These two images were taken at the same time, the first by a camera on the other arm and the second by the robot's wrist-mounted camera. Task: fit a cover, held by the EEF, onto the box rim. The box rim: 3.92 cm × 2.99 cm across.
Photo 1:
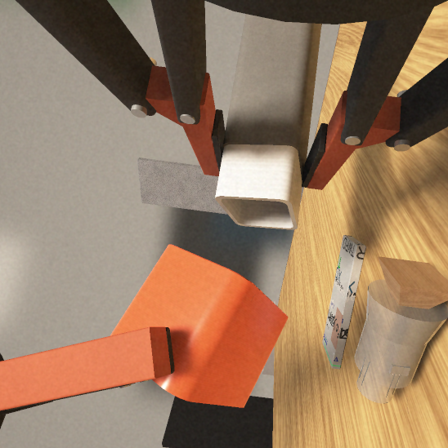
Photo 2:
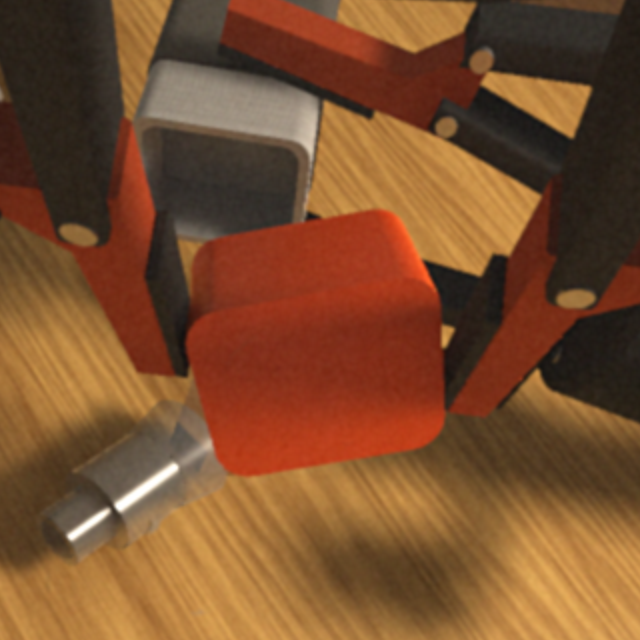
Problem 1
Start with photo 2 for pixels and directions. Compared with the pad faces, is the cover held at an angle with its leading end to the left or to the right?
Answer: Left

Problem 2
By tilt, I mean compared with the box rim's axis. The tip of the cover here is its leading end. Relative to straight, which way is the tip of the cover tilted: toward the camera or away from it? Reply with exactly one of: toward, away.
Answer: away

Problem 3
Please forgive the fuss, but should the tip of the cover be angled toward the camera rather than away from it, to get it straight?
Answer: Yes

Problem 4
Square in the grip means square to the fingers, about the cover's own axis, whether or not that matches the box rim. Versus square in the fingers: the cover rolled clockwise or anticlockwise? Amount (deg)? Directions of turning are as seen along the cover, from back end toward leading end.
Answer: 15 degrees anticlockwise

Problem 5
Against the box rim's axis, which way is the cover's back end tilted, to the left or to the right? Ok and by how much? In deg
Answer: 6 degrees right

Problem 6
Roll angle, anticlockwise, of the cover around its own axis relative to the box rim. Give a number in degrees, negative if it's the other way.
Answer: 15

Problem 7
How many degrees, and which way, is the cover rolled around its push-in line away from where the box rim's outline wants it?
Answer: 15° counterclockwise.

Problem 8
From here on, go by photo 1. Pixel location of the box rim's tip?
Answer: (259, 214)

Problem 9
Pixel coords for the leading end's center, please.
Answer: (232, 283)

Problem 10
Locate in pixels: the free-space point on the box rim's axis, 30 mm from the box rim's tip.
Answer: (249, 284)

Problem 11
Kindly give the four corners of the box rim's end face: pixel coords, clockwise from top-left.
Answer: (211, 195), (290, 199), (298, 230), (237, 225)

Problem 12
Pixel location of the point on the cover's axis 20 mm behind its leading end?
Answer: (201, 337)

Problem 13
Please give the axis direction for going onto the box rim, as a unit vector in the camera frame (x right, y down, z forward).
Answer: [0.14, -0.97, 0.21]

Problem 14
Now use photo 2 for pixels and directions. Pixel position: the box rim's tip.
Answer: (219, 191)

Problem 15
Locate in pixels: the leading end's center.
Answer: (306, 305)

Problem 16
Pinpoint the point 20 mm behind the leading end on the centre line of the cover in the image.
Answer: (315, 351)

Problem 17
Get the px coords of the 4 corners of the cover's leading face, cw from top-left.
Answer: (184, 243), (404, 202), (414, 360), (222, 393)

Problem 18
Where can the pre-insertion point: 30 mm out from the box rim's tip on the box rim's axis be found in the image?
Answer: (197, 283)

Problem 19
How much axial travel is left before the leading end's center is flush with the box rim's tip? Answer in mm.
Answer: 32.4 mm

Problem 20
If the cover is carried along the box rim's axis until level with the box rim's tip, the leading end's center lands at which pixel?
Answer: (320, 204)

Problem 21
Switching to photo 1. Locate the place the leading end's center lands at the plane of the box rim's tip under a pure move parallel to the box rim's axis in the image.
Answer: (245, 193)
